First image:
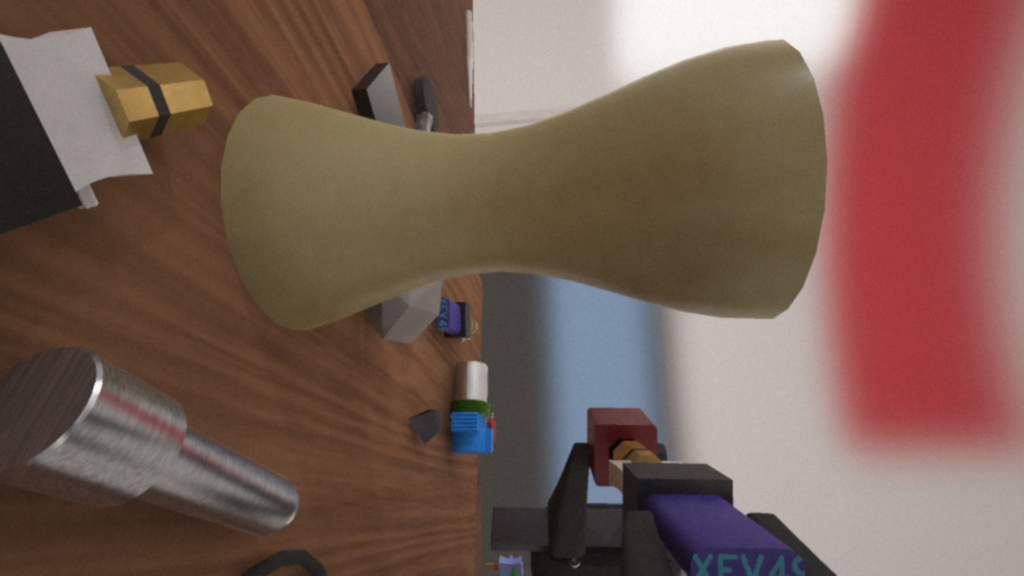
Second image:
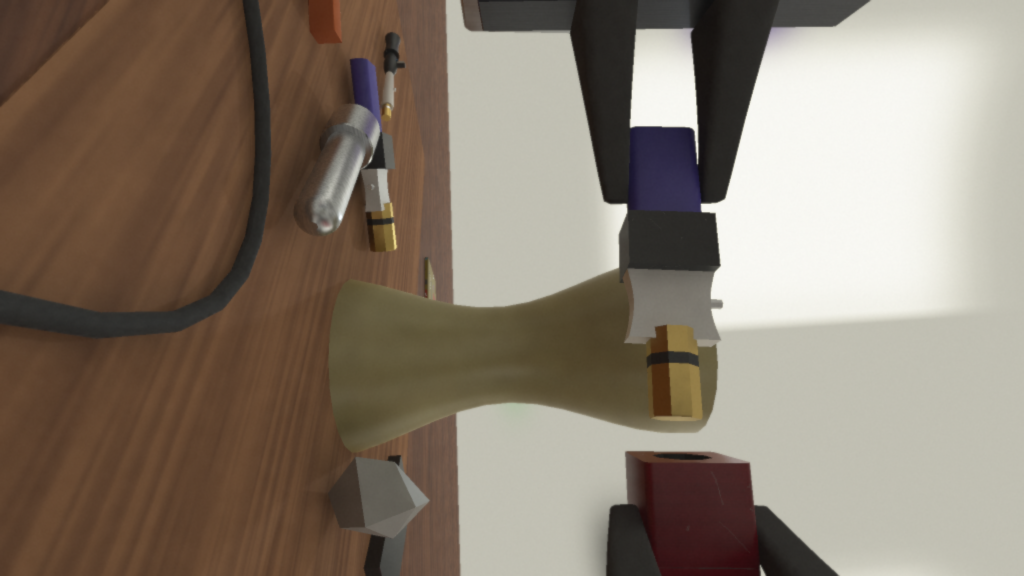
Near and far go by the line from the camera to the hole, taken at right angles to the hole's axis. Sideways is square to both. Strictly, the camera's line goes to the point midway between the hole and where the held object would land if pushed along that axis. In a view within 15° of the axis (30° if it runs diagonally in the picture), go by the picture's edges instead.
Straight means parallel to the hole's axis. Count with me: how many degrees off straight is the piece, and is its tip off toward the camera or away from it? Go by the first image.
5 degrees, away from the camera.

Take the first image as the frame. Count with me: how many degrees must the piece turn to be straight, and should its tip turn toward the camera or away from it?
5 degrees, toward the camera.

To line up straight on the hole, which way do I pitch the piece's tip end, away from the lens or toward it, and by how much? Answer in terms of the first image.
Toward the lens, 5°

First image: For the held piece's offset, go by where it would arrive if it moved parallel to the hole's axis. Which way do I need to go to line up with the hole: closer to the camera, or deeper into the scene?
Deeper into the scene.

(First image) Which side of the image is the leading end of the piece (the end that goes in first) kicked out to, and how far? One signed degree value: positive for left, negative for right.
6°

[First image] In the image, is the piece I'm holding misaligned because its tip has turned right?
No
